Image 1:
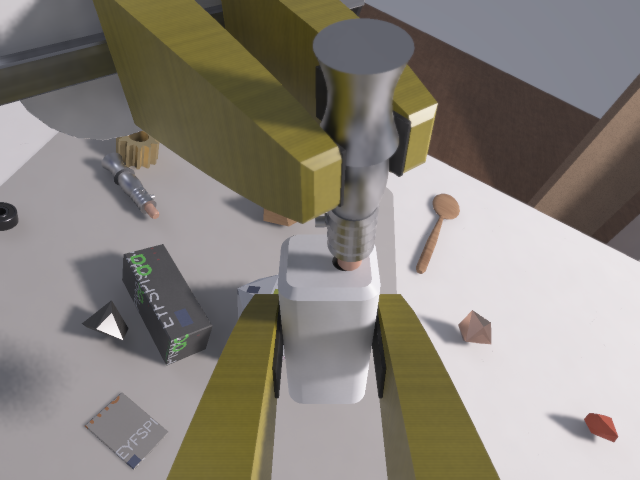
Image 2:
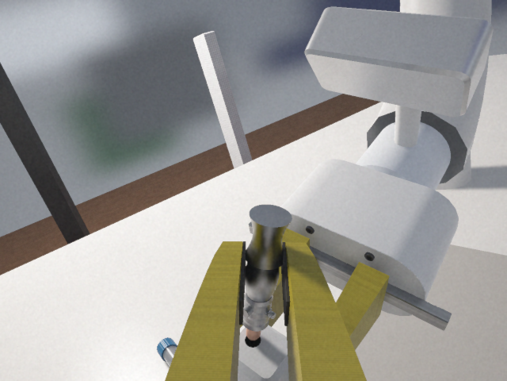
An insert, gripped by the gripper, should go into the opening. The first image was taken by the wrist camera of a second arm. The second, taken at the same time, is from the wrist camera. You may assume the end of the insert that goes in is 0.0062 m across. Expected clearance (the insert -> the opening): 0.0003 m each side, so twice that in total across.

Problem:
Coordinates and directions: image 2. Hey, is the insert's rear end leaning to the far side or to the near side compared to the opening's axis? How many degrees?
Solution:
7 deg to the far side

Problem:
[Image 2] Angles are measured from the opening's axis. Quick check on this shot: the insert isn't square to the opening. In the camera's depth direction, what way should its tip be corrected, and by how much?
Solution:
Away from the camera, 7°
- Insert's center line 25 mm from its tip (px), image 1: (353, 198)
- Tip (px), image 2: (252, 335)
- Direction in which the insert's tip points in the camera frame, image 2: [-0.10, 0.88, 0.46]
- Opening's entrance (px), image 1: (345, 261)
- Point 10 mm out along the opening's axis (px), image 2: (252, 325)
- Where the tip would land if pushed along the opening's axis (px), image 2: (252, 336)
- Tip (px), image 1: (349, 263)

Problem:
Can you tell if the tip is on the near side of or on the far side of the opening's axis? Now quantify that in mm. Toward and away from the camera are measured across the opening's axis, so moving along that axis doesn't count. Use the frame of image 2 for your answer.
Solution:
2 mm to the far side

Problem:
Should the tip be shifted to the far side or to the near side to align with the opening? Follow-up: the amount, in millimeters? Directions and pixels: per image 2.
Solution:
2 mm to the near side
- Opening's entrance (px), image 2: (252, 340)
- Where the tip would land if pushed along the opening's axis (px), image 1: (349, 264)
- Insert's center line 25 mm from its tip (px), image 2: (259, 290)
